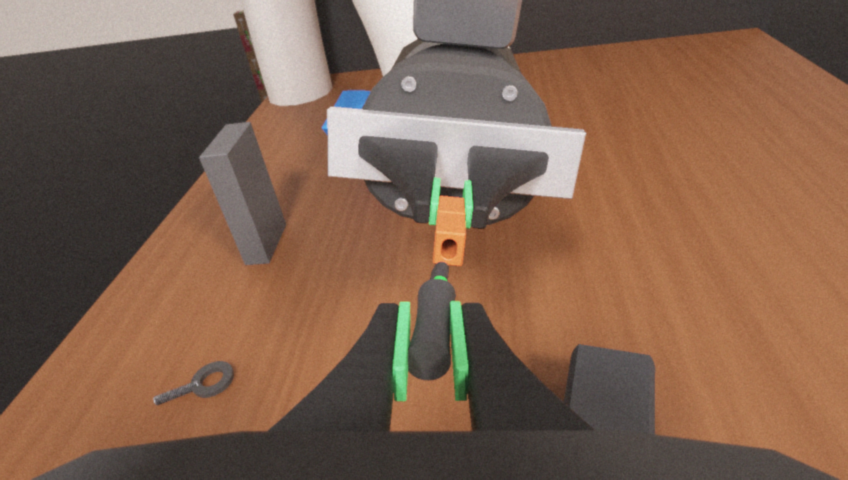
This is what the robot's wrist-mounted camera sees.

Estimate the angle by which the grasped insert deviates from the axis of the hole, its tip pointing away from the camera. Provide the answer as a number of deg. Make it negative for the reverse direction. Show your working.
If it were straight, the grasped insert would be seen about 28° from end-on
It's seen about 28° from end-on
Its rear end leans 28 - 28 = 0°
Answer: 0

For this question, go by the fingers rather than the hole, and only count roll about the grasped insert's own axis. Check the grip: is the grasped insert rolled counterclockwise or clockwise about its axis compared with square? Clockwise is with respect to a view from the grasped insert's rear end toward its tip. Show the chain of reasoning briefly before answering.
Across its tip, its midline runs from [433, 267] to [446, 273]
Square in the fingers, that would run from [432, 270] to [447, 270]
So it's rolled about 27° clockwise
Answer: Clockwise

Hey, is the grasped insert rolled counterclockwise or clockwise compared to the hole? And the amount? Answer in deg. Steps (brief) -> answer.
Across its tip, its midline runs from [433, 267] to [446, 273]
Matched to the hole, that would run from [432, 269] to [447, 271]
So it's rolled about 22° clockwise
Answer: Clockwise, 22 degrees

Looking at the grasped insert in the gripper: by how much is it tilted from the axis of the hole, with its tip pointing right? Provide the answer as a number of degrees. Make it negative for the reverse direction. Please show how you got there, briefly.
Tip at [440, 270]
30 mm back along its center line: [428, 357]
If it were straight, that would be at [434, 360]
The difference has a component of 6.2 px left
At about 6.32 px/mm, that's 6.2 / 6.32 = 1.0 mm
Its rear end leans asin(1.0 / 30) = 2° that way, so its tip points right
Answer: 2

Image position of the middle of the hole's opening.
[449, 249]

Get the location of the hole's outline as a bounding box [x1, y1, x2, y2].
[440, 239, 457, 259]

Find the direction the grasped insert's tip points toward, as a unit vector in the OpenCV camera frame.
[0.09, -0.41, 0.91]

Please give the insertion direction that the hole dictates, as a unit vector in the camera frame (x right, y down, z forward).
[0.06, -0.42, 0.90]

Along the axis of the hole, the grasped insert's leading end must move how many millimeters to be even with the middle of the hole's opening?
9.5 mm

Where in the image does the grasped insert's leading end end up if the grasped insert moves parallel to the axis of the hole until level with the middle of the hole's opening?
[441, 250]
